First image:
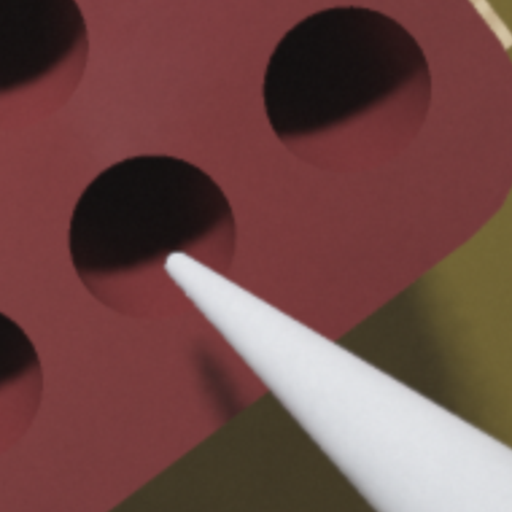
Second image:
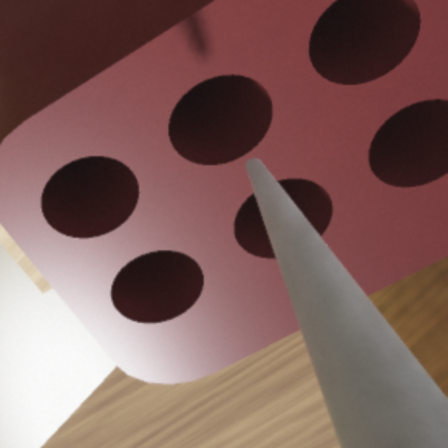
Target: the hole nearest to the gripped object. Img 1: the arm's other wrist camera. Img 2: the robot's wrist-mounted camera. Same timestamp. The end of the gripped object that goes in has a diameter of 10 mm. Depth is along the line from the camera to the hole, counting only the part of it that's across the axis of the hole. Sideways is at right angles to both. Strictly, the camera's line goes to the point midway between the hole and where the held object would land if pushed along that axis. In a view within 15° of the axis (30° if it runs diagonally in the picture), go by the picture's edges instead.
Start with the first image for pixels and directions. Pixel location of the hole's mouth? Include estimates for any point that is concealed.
[152, 237]
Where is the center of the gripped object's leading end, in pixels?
[177, 265]
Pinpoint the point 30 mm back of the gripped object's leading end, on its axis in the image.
[419, 467]
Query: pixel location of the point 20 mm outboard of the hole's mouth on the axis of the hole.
[214, 345]
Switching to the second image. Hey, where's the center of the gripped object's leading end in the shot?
[253, 164]
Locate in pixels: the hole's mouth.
[220, 121]
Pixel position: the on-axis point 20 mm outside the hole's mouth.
[302, 200]
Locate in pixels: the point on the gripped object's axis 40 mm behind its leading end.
[389, 414]
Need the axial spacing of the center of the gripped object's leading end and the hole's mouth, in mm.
9.4 mm
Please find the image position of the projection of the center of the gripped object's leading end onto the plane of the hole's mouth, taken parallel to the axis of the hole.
[218, 130]
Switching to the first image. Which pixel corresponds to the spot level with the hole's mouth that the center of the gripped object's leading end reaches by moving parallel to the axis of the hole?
[151, 220]
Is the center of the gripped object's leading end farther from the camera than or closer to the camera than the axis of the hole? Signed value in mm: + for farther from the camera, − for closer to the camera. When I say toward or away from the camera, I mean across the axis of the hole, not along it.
-1.3
